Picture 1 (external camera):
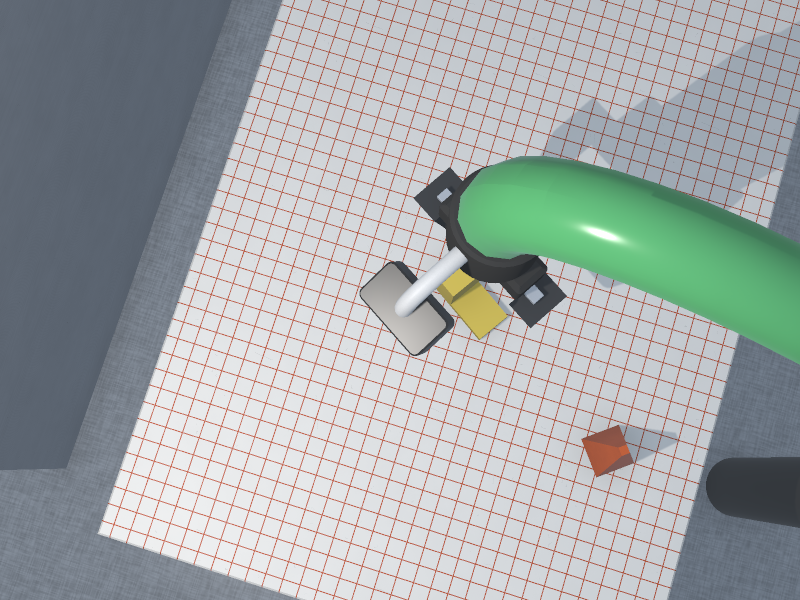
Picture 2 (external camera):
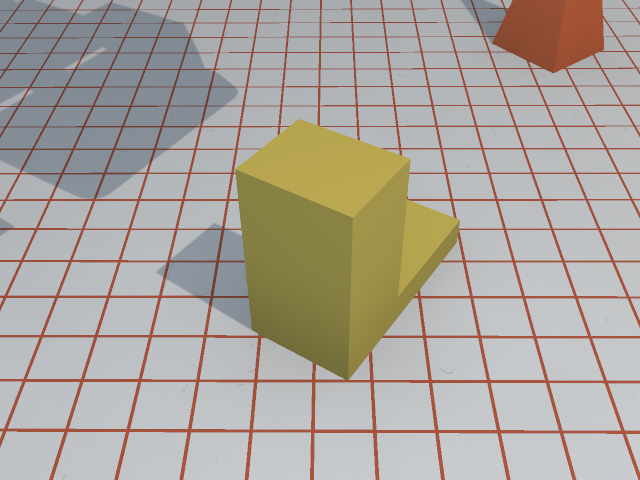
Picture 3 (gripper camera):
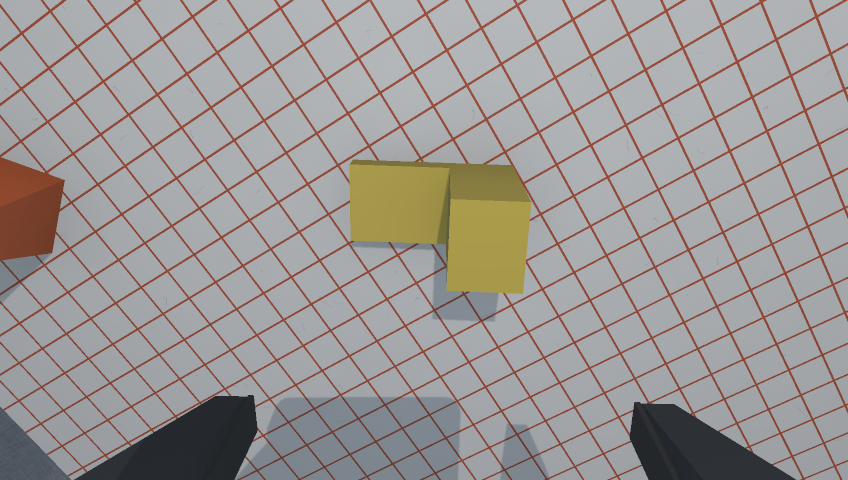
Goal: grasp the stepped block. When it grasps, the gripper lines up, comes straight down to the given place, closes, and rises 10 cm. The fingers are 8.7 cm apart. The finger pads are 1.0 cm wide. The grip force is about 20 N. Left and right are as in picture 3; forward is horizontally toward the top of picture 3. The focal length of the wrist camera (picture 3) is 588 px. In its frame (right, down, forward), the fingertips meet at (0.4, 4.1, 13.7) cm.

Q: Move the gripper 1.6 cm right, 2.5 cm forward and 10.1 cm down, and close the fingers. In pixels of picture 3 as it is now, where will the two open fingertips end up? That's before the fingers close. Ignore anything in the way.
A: (372, 197) and (602, 199)

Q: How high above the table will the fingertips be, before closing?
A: 5.5 cm

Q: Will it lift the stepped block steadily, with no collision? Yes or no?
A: Yes

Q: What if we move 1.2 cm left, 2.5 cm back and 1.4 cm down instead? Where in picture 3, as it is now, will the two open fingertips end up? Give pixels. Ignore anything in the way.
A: (238, 459) and (560, 466)

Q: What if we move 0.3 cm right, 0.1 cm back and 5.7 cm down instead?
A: (319, 310) and (588, 313)

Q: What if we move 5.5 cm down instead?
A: (307, 309) and (579, 312)

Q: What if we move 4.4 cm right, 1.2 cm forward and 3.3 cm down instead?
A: (444, 306) and (762, 310)

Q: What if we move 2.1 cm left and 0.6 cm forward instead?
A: (163, 390) and (540, 396)

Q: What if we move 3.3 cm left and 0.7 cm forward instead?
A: (113, 383) and (488, 389)

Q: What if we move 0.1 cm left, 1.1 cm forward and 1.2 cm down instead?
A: (262, 347) and (617, 352)

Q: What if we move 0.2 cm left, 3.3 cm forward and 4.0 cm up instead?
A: (141, 390) and (722, 400)
